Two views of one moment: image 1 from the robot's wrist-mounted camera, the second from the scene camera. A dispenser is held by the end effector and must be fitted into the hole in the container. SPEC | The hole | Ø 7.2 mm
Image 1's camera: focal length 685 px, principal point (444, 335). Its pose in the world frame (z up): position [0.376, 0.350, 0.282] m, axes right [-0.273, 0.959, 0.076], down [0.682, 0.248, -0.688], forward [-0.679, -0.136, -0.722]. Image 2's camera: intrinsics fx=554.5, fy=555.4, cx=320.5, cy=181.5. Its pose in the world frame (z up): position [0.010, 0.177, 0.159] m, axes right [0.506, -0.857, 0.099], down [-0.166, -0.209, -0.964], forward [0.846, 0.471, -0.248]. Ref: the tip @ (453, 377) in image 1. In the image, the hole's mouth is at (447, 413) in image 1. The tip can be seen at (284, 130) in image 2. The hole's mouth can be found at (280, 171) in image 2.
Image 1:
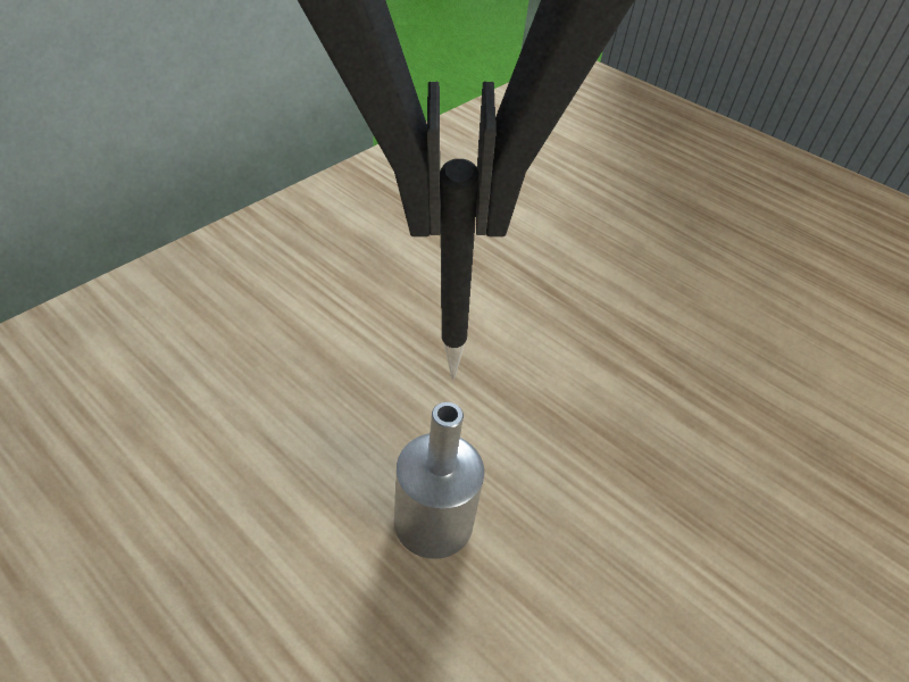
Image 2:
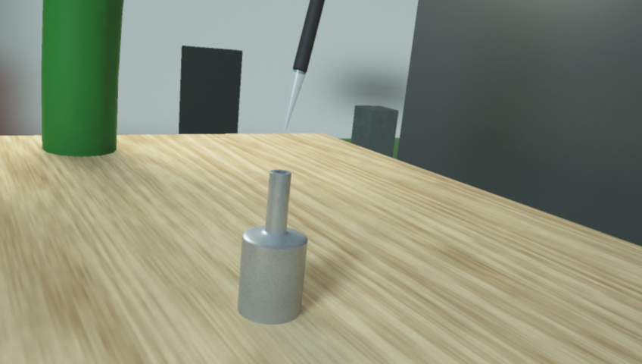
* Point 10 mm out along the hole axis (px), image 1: (450, 395)
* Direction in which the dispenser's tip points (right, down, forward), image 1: [0.00, 0.43, 0.90]
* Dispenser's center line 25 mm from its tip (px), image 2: (296, 81)
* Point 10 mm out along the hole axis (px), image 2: (282, 152)
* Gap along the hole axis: 21 mm
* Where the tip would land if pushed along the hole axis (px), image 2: (280, 171)
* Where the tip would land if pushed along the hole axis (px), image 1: (447, 415)

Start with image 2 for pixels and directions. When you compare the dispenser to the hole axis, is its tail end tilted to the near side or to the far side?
Far side

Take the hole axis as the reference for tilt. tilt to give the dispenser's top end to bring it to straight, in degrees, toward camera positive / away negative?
+16.4°

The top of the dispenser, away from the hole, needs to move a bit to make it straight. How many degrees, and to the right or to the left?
9.4° to the left

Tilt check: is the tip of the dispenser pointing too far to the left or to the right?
left

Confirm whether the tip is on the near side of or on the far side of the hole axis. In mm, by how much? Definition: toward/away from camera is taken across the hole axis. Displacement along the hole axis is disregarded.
1 mm to the far side

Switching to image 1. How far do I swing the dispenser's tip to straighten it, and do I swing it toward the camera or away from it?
18.8°, toward the camera

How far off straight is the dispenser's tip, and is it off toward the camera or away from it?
18.8°, away from the camera

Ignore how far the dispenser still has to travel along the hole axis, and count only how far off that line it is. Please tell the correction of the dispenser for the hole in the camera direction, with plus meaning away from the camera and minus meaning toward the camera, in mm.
+1 mm

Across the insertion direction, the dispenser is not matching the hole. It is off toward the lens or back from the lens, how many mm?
Toward the lens, 1 mm.
